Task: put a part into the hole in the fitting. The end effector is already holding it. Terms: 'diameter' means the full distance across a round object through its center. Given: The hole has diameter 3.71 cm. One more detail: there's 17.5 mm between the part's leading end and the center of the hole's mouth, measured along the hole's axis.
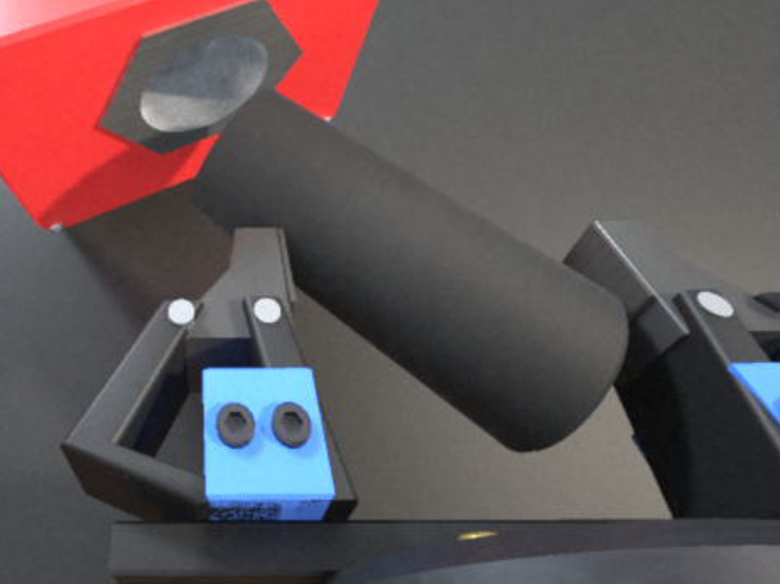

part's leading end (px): (234, 149)
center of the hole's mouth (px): (205, 87)
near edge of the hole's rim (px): (184, 49)
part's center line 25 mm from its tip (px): (318, 206)
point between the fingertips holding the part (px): (420, 257)
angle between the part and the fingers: 52°
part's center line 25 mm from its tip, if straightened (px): (282, 234)
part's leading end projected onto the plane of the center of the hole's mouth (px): (206, 99)
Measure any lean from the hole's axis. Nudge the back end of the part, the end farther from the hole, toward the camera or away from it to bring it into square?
Toward the camera
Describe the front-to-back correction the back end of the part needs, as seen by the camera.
Leaning toward the camera
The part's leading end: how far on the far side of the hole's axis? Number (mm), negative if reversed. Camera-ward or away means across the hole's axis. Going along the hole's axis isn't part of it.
+5.4
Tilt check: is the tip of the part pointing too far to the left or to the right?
left
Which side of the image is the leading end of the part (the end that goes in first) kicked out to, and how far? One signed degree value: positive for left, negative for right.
26°
